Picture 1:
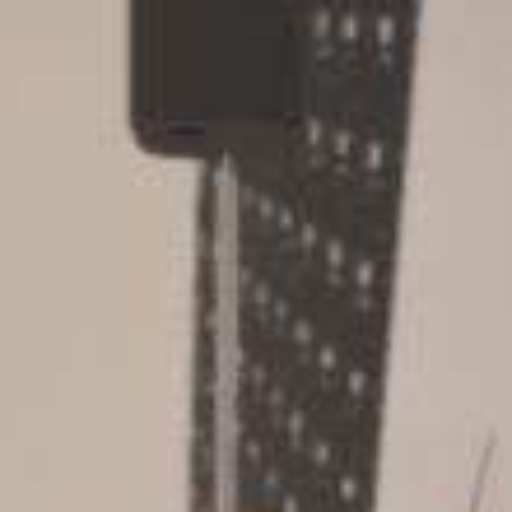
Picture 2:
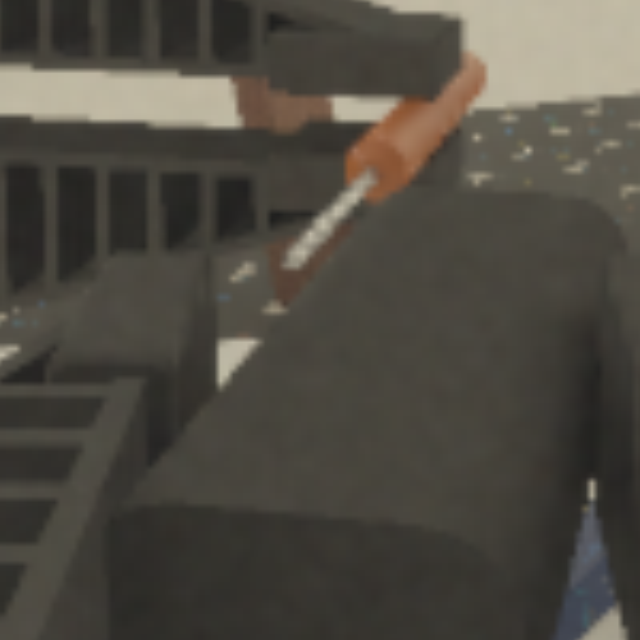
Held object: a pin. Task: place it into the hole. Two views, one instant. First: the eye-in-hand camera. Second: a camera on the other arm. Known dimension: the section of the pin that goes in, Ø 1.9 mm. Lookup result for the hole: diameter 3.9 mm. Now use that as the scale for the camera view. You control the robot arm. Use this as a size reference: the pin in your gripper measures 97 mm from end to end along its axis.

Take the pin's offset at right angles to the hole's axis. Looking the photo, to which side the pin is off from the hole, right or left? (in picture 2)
Left
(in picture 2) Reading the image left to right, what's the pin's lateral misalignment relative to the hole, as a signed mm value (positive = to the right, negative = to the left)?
-15.8 mm
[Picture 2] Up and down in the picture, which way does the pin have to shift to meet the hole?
Up
